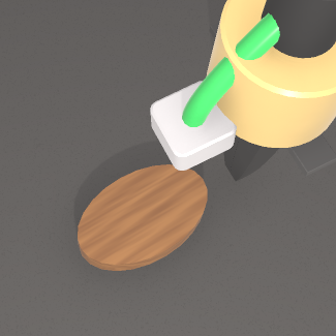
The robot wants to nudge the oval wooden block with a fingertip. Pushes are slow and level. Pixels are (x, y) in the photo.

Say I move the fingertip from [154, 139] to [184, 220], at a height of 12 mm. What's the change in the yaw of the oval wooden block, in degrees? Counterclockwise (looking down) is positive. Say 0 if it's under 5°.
-43
